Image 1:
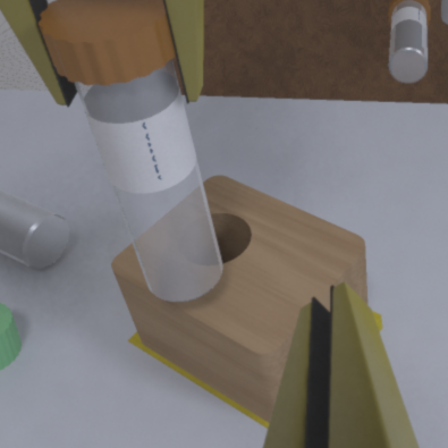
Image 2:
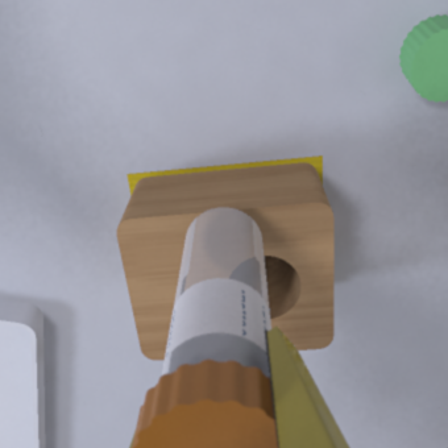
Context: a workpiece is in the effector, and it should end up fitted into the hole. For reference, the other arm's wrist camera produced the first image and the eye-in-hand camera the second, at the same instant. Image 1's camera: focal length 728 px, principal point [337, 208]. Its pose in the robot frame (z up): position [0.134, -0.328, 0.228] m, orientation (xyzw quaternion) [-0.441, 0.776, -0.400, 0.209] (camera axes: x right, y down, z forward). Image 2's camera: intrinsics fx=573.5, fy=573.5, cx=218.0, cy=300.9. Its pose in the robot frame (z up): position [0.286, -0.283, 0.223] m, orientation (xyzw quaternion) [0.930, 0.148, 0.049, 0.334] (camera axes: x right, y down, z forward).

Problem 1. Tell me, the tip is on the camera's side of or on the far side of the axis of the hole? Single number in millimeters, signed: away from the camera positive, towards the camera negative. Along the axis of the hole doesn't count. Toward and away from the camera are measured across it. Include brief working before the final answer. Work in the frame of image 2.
Image 2: tip at [223, 242], hole at [264, 288]
Image 1: tip at [185, 274], hole at [215, 238]
Let g be the gap along the axis, d the offset away from image 2's camera, and s the offset to the right in image 2
s ≈ -13.9 mm
In image 2 it looks -17.0 mm out along the axis: 0.5 g + 0.87 d + 0.06 s = -17.0
In image 1 it looks -9.5 mm out along the axis: 0.72 g + 0.41 d + 0.56 s = -9.5
Solving: g = 12.2 mm, d = -25.6 mm
Answer: -25.6
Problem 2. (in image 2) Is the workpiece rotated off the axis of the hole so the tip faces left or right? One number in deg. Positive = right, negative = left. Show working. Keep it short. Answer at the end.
Tip at [223, 242]
50 mm back along its center line: [221, 322]
If it were straight, that would be at [221, 322]
The difference has a component of 0.0 px left
At about 3.74 px/mm, that's 0.0 / 3.74 = 0.0 mm
Its tail end leans asin(0.0 / 50) = 0° that way
Answer: 0
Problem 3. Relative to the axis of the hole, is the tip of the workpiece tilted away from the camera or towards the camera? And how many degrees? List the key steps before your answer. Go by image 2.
Tip at [223, 242]
50 mm back along its center line: [221, 322]
If it were straight, that would be at [221, 322]
The difference has a component of 0.0 px towards the camera
At about 3.15 px/mm, that's 0.0 / 3.15 = 0.0 mm
Its tail end leans asin(0.0 / 50) = 0° that way
Answer: 0°
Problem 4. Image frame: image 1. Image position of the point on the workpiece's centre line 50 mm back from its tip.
[151, 163]
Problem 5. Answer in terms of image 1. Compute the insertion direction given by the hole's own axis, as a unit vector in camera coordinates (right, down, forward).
[0.06, 0.72, 0.69]
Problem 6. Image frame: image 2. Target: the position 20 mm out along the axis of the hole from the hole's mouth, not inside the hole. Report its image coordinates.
[266, 316]
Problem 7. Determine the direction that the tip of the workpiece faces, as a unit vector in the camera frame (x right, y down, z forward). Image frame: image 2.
[0.02, -0.51, 0.86]
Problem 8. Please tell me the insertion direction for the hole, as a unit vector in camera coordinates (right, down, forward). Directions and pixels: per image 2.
[0.02, -0.51, 0.86]
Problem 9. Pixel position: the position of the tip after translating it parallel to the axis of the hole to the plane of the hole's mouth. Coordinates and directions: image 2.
[224, 227]
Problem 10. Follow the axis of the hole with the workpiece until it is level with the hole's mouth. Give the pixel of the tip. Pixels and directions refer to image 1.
[192, 297]
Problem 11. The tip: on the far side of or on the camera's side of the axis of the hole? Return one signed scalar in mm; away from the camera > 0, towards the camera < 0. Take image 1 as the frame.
-26.1
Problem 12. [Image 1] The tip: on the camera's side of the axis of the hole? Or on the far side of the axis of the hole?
Camera's side
